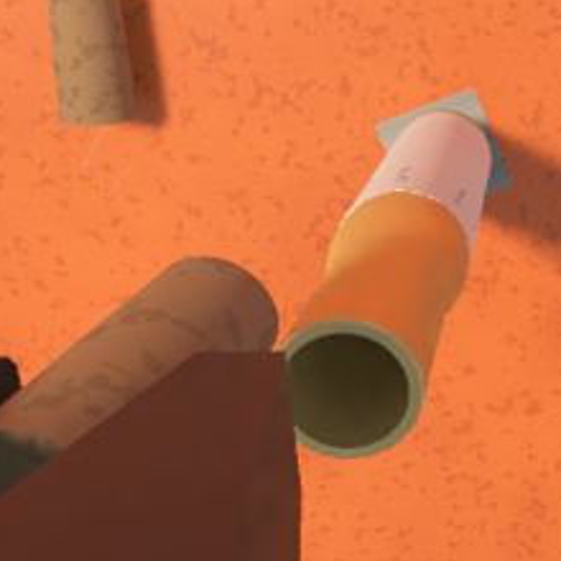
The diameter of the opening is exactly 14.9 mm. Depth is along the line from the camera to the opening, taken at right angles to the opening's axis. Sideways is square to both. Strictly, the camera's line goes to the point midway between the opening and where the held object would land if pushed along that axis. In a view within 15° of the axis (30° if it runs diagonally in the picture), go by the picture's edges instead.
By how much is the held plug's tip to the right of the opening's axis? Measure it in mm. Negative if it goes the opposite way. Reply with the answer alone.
-16.1
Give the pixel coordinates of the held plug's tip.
(216, 312)
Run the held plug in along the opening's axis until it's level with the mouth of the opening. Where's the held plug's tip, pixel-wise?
(247, 276)
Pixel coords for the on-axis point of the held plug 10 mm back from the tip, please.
(164, 371)
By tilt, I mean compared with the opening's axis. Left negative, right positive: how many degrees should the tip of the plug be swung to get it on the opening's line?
-3°
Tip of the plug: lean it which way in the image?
Left
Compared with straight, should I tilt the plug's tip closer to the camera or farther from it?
Farther from the camera.
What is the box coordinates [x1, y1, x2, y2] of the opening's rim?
[280, 332, 409, 448]
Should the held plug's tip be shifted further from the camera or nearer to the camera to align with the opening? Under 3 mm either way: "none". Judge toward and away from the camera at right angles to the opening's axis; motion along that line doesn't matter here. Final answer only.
Further
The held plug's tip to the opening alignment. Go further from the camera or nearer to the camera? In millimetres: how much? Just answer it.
Further, 7.0 mm
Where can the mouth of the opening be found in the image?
(345, 391)
